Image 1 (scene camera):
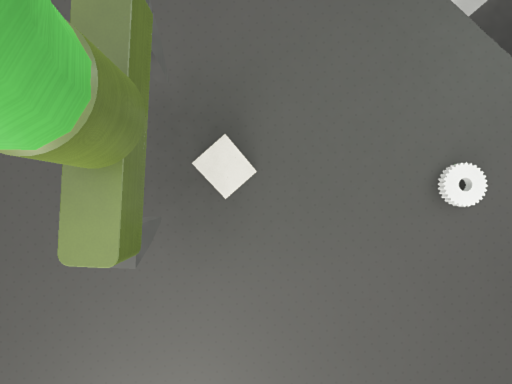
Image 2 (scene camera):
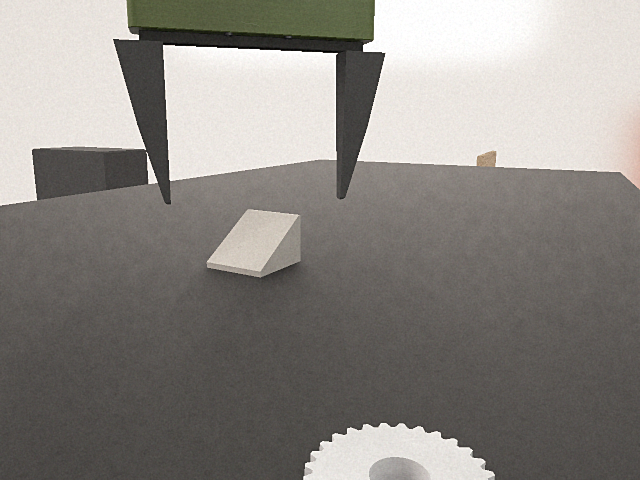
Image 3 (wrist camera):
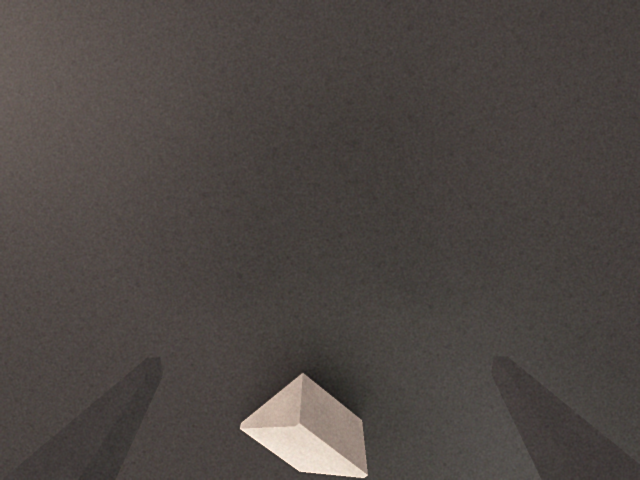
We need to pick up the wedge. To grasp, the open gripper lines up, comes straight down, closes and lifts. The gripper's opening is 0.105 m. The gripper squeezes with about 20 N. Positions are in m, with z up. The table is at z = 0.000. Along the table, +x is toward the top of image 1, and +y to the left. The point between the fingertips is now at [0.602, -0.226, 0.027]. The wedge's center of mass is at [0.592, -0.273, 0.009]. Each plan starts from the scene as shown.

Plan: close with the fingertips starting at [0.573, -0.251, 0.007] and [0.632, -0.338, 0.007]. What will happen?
It's held firmly, and lifts cleanly.

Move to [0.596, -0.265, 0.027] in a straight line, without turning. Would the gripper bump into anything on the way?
No.

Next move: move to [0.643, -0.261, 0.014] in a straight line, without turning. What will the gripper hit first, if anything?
The wedge

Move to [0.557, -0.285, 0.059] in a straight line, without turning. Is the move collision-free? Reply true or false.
true
